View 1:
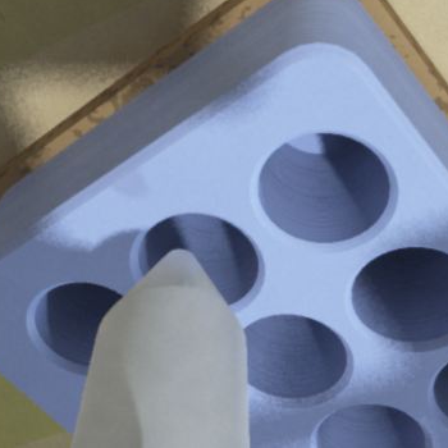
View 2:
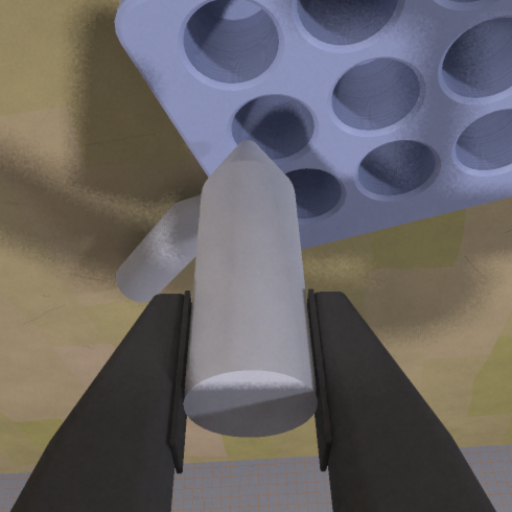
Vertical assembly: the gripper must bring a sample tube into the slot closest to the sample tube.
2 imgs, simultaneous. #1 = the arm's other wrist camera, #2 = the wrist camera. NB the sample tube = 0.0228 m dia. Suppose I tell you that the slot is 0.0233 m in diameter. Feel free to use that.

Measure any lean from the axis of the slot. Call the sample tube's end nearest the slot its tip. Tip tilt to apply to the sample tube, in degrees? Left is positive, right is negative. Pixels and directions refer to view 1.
-5°
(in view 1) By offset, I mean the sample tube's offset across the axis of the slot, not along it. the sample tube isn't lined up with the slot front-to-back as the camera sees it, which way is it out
forward, toward the camera
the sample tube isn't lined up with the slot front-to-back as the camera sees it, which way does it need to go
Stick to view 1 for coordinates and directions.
back, away from the camera
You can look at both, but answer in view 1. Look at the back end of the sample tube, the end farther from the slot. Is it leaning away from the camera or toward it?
Toward it
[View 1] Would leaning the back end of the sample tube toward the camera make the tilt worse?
Yes
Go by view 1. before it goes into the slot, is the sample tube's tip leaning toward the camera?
no
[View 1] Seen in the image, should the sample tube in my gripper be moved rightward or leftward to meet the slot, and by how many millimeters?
Rightward, 3.3 mm
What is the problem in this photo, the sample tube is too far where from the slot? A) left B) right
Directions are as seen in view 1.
A
